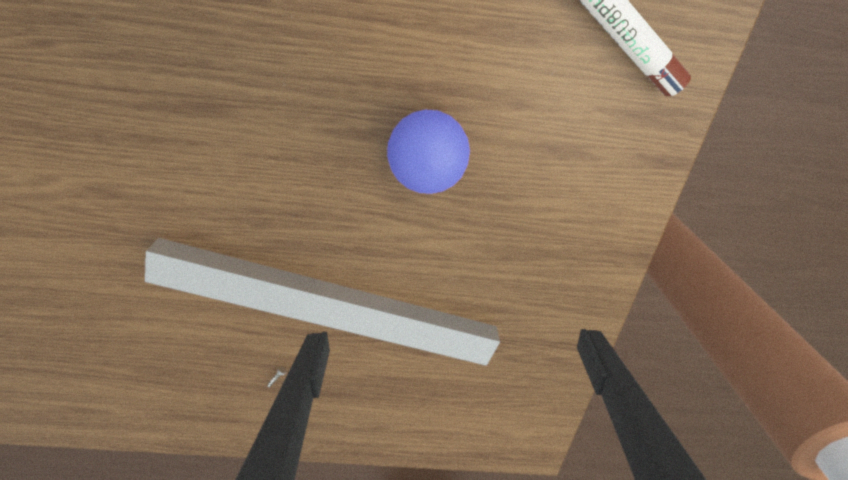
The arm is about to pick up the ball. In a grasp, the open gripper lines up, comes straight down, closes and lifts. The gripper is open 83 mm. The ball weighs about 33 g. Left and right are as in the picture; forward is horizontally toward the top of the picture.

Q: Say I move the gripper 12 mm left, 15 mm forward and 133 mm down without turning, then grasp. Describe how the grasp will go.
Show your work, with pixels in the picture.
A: Open fingertips: (344, 157) and (490, 155)
Their height above the table: 28 mm
Way in: clear.
The fingers overlap it by 19 mm from their tips.
Width at the pads: 45 mm
Once gripped, the pads press on it about 10° from head-on.
Weight: about 33 g
Center of mass: (428, 152), 0 mm horizontally from the middle of where it's gripped
The pads can hold that.
Answer: It's held firmly, and lifts cleanly.

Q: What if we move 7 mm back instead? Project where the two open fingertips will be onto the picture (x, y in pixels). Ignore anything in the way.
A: (331, 355) and (574, 353)

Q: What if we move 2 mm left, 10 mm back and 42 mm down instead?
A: (343, 289) and (539, 287)
